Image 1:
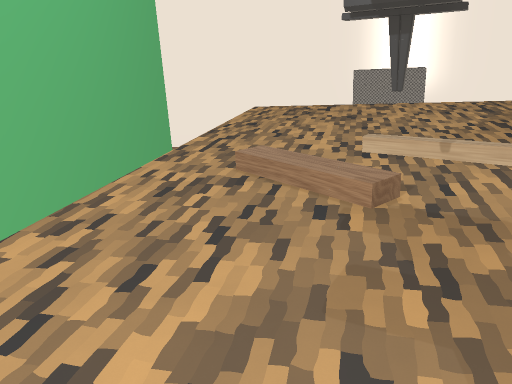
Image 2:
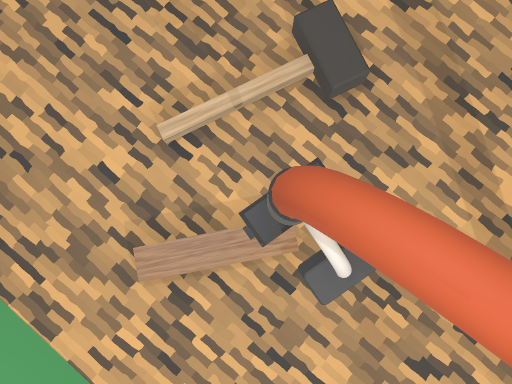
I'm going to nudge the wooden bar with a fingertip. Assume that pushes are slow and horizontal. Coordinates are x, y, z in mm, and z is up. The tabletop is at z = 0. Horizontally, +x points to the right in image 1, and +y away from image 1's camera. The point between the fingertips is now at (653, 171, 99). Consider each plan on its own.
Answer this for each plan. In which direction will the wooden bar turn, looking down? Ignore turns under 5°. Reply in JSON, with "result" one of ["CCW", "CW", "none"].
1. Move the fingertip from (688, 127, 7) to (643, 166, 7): {"result": "none"}
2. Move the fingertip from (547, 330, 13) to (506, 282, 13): {"result": "CCW"}
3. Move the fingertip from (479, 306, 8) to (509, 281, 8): {"result": "none"}
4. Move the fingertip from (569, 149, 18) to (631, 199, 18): {"result": "CCW"}
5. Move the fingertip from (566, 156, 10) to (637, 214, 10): {"result": "CCW"}
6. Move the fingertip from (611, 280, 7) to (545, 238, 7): {"result": "CCW"}
